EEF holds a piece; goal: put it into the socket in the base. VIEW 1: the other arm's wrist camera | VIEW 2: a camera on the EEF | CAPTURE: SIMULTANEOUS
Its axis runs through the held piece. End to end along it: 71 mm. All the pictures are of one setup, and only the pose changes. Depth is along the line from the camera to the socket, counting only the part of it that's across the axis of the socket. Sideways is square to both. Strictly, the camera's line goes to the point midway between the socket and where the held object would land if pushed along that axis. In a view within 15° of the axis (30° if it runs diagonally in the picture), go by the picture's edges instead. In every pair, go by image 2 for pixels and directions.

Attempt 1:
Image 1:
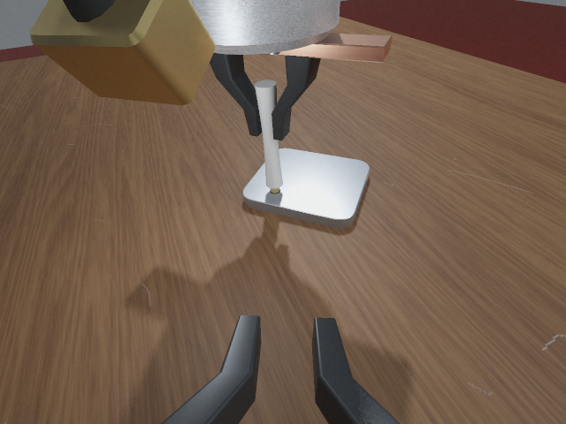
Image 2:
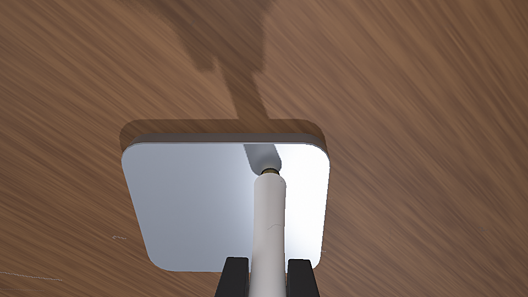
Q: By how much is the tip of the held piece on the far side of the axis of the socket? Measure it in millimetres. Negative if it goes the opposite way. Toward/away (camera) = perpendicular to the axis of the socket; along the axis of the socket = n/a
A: 0.0

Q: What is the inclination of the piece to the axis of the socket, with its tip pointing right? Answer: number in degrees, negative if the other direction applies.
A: 0
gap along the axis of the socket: 0.2 mm

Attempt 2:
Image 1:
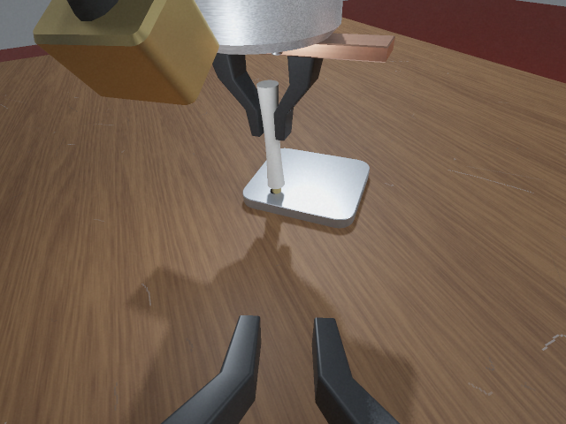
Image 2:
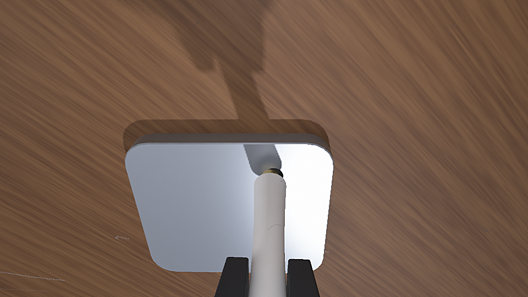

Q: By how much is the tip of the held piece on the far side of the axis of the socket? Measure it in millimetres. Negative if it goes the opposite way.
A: -0.1

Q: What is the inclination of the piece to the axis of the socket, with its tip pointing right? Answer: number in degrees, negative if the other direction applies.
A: 0
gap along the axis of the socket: 0.2 mm

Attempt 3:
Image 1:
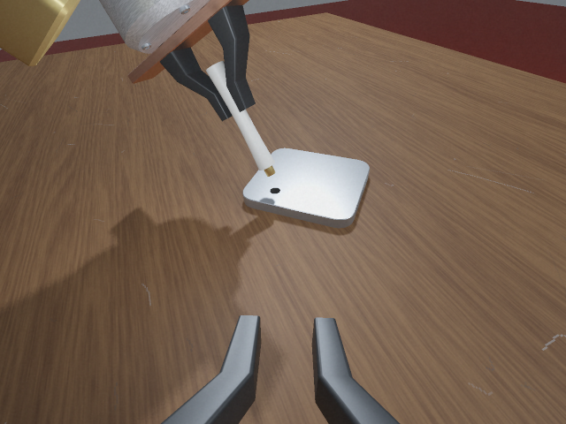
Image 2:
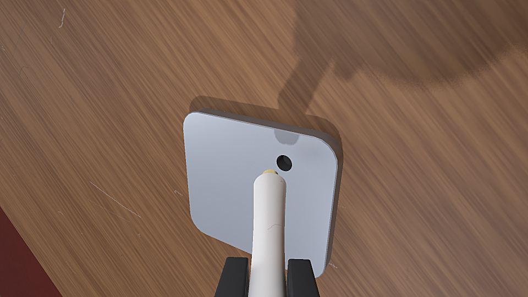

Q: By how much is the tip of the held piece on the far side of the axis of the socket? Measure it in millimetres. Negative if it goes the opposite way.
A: -1.3

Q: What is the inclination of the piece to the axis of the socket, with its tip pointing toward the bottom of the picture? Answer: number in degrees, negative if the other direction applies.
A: -26
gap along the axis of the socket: 13.6 mm

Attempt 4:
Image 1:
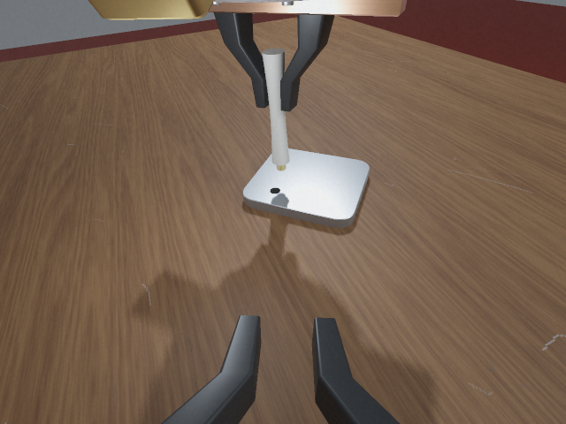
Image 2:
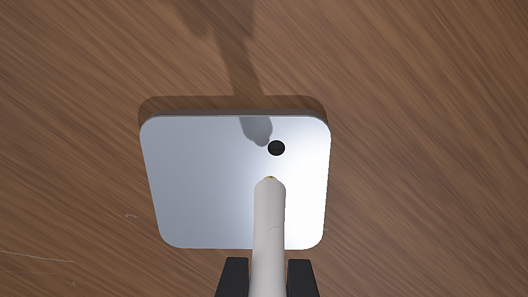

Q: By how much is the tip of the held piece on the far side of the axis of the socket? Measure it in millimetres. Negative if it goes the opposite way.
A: 7.4

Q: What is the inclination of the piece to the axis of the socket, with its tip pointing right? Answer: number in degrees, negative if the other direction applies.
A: 0
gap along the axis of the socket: 13.8 mm

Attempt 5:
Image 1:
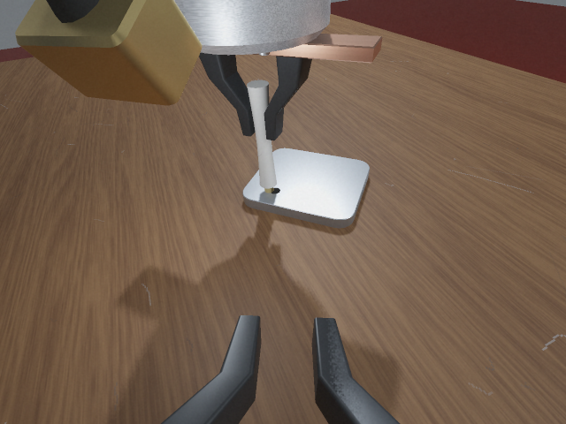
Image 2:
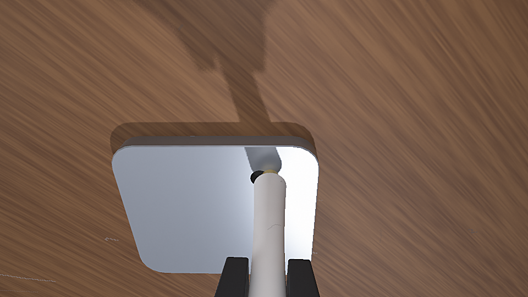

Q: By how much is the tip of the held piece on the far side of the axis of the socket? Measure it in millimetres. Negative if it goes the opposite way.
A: -1.4

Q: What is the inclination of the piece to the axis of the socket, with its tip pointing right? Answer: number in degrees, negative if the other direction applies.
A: 0
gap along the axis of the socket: 0.1 mm

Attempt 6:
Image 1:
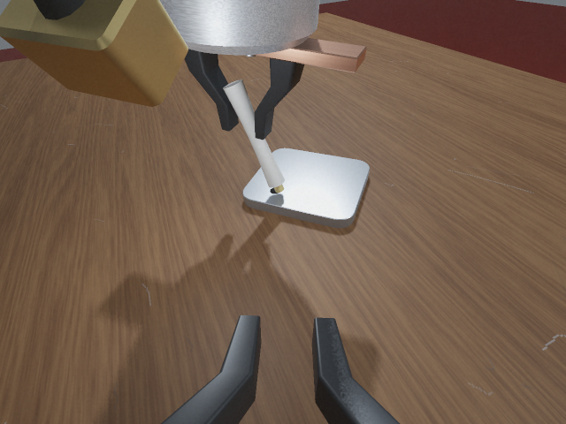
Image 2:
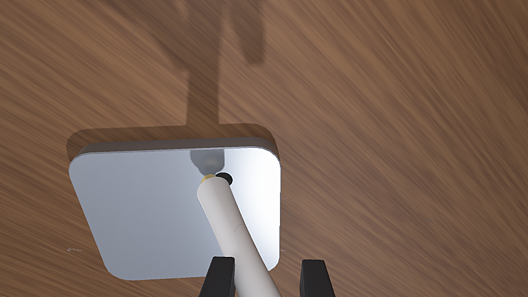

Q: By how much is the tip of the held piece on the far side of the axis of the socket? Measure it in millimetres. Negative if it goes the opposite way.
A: -1.2

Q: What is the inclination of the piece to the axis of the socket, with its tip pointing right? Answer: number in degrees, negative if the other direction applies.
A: -19
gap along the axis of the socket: 3.2 mm
